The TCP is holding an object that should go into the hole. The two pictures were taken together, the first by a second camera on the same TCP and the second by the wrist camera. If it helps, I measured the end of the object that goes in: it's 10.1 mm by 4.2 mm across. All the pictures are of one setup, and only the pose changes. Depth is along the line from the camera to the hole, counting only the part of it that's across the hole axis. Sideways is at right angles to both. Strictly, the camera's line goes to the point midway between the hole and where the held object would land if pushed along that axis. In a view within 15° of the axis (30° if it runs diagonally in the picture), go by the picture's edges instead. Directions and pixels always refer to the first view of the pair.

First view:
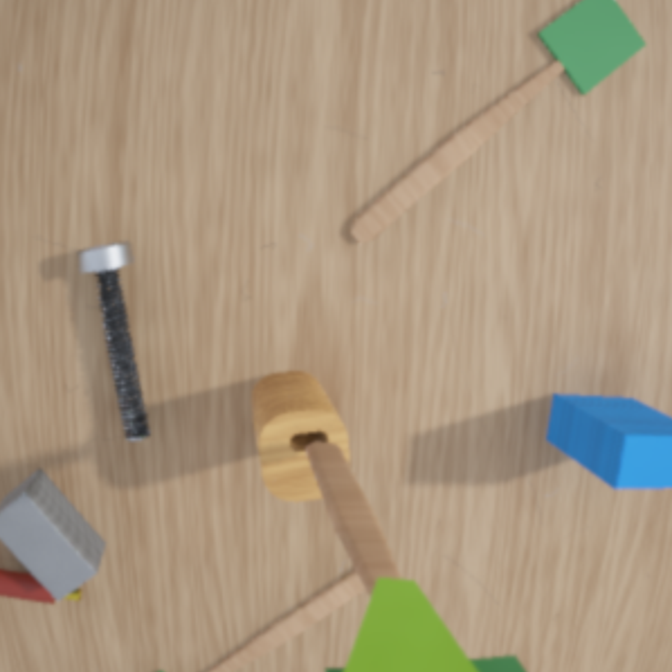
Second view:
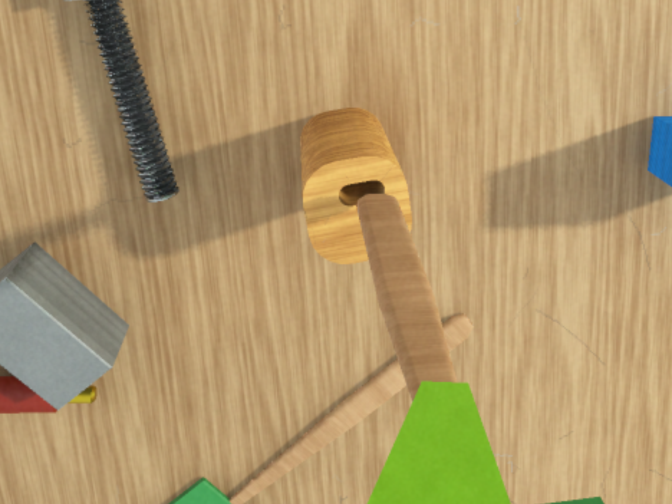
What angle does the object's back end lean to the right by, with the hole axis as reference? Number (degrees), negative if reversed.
0
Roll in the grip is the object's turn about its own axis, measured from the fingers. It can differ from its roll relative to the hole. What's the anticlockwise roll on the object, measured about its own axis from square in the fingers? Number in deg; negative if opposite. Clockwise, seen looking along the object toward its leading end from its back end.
0
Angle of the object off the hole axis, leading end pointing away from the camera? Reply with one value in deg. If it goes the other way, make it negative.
0
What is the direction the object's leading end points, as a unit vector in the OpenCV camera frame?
[-0.21, -0.26, 0.94]
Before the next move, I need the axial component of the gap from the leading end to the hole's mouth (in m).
0.0055 m

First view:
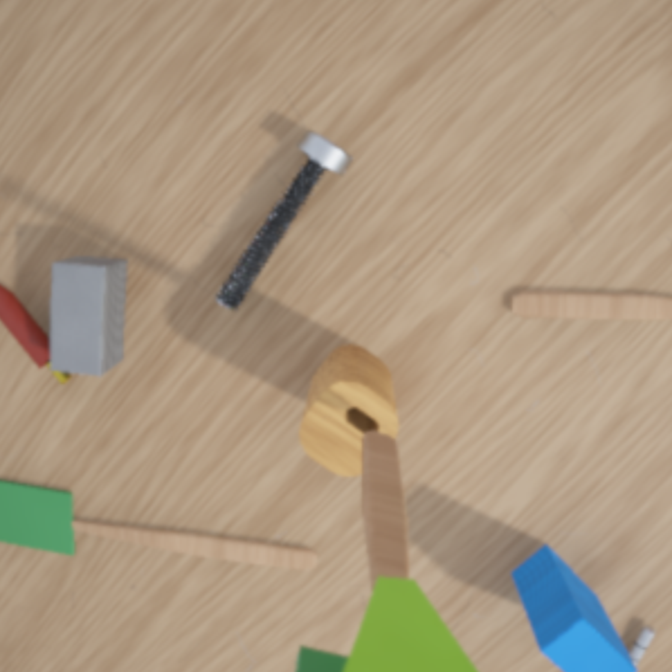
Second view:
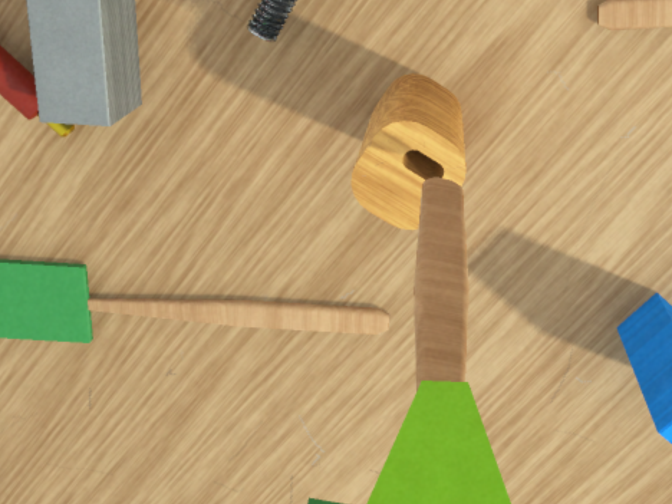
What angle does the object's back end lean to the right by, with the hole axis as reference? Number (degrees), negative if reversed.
0
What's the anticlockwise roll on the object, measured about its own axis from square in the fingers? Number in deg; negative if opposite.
-11
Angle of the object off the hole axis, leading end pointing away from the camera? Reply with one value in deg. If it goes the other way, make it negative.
0
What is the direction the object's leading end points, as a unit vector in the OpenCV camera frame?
[-0.02, -0.29, 0.96]
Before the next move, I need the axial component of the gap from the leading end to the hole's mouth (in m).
0.0103 m

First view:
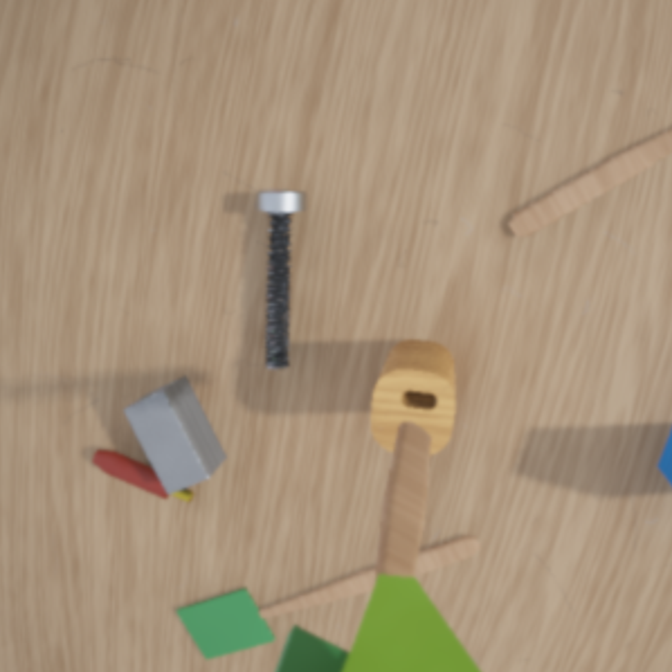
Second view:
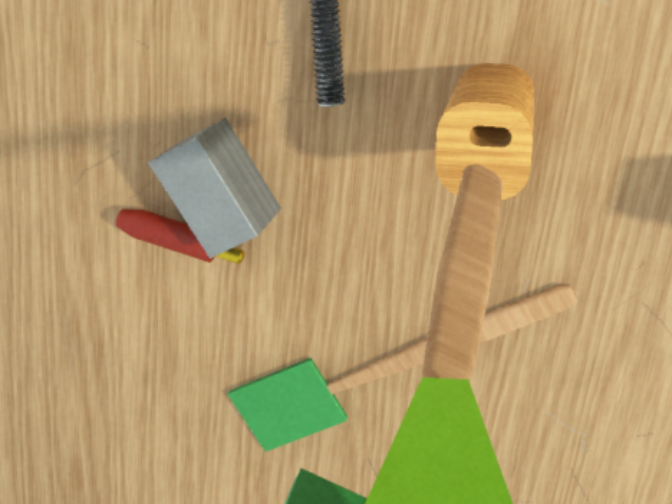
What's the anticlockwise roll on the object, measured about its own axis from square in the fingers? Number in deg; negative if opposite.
-24
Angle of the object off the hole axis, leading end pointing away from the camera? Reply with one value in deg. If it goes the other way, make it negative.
-3
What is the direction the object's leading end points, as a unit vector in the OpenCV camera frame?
[0.10, -0.32, 0.94]
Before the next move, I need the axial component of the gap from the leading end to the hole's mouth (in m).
0.0231 m

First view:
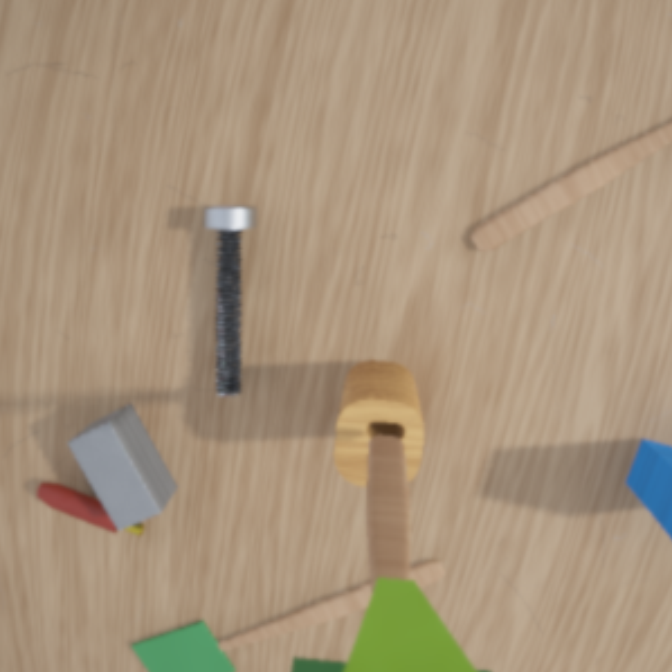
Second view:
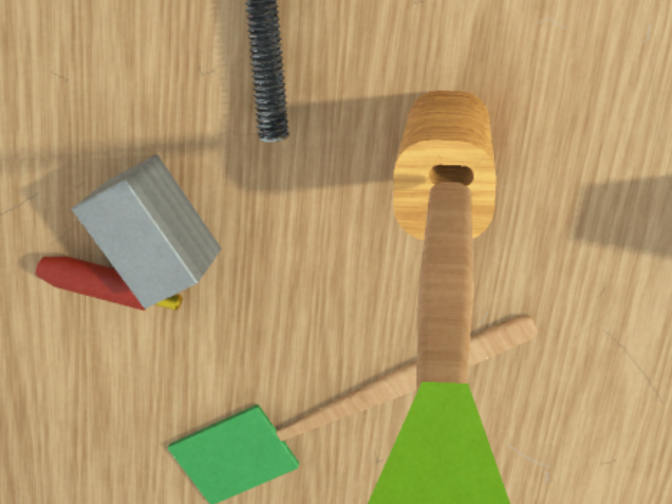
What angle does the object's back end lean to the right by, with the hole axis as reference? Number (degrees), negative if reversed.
0
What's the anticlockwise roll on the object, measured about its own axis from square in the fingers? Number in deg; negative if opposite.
0
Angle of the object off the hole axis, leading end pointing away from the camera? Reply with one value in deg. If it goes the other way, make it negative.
0
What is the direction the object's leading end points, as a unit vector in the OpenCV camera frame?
[0.00, -0.28, 0.96]
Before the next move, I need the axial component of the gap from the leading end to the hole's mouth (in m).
0.0080 m

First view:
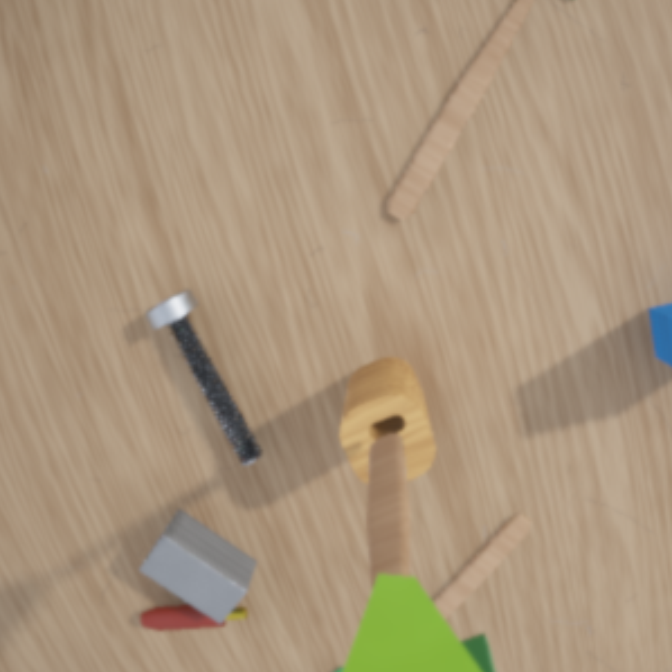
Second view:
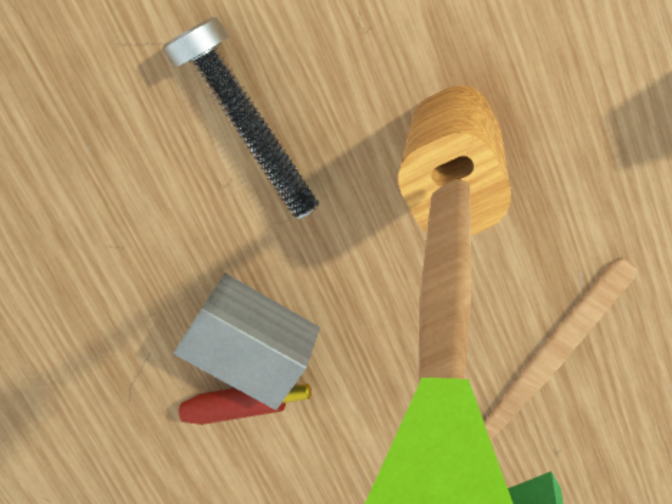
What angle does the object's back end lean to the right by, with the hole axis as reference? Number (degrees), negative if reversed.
0
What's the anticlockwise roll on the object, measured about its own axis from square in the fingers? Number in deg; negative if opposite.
29
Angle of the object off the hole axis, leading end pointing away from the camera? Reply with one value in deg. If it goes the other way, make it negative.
0
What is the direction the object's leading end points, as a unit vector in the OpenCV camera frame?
[0.00, -0.28, 0.96]
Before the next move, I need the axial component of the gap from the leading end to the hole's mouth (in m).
0.0096 m
